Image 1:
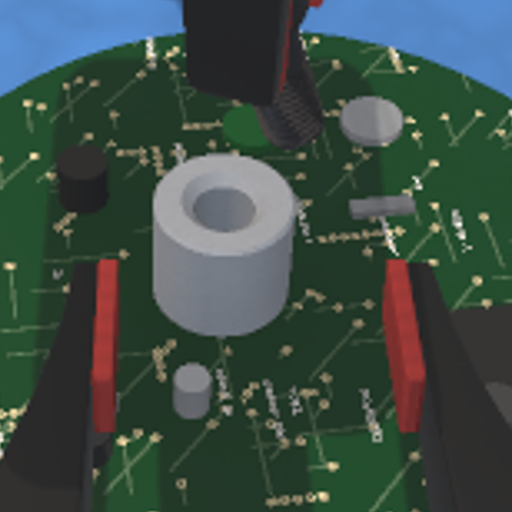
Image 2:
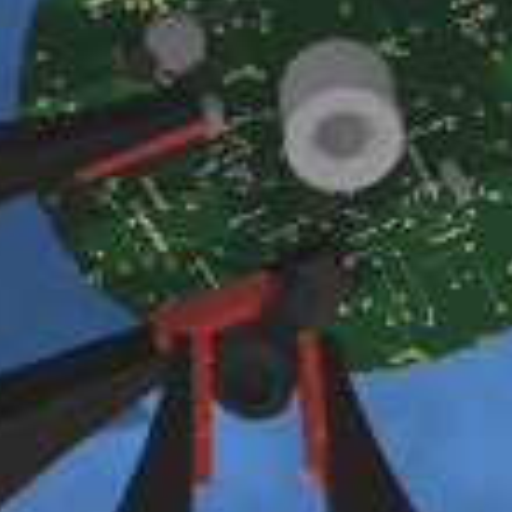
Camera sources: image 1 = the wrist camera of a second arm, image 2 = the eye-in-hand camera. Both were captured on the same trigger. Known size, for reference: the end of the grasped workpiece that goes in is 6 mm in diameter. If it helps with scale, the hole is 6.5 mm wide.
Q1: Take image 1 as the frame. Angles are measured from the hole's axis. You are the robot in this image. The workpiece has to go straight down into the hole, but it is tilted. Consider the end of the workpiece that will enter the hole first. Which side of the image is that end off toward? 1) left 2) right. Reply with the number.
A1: 2

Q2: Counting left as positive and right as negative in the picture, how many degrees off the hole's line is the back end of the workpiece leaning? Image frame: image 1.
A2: 14°

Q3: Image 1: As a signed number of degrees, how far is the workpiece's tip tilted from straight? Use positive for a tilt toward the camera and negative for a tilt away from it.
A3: -13°

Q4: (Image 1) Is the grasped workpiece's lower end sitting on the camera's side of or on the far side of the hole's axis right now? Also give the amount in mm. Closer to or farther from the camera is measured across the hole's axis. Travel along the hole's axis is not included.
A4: 8.8 mm to the camera's side

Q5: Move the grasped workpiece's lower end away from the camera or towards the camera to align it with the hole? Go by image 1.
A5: Away
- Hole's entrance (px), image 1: (224, 200)
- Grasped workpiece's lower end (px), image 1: (293, 124)
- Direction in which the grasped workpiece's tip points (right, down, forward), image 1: [0.24, 0.50, 0.83]
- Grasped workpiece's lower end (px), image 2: (295, 291)
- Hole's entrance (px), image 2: (344, 142)
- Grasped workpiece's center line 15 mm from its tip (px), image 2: (266, 350)
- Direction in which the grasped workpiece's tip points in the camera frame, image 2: [0.27, -0.44, 0.86]
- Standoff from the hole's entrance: 19.6 mm
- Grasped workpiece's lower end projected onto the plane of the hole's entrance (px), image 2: (286, 198)
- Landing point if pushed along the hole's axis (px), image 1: (280, 267)
